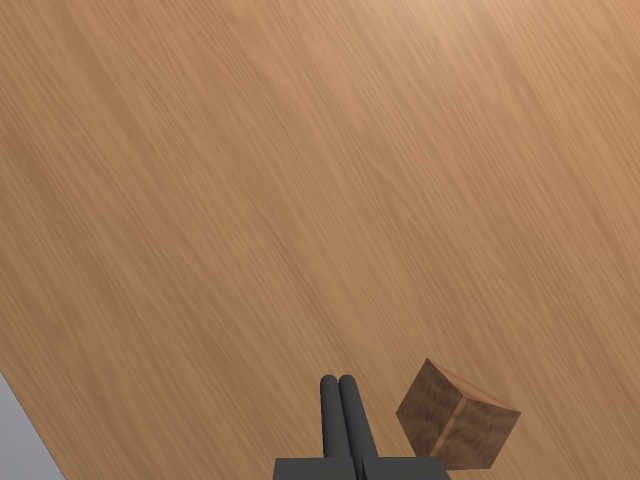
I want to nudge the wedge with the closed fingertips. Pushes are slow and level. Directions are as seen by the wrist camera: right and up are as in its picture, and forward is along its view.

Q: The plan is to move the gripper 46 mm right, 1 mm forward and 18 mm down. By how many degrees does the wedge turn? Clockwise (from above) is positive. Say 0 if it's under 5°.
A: 0

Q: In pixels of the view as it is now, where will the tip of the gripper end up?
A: (454, 431)

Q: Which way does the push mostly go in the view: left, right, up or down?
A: right

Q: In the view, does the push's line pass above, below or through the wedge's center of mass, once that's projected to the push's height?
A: Through it

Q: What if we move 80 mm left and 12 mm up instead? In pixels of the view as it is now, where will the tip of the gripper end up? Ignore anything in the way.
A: (131, 354)

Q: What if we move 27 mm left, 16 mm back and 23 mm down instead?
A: (261, 470)

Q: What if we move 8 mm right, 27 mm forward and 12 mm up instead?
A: (352, 338)

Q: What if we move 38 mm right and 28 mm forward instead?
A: (417, 362)

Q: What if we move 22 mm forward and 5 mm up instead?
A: (335, 354)

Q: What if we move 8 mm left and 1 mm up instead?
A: (318, 383)
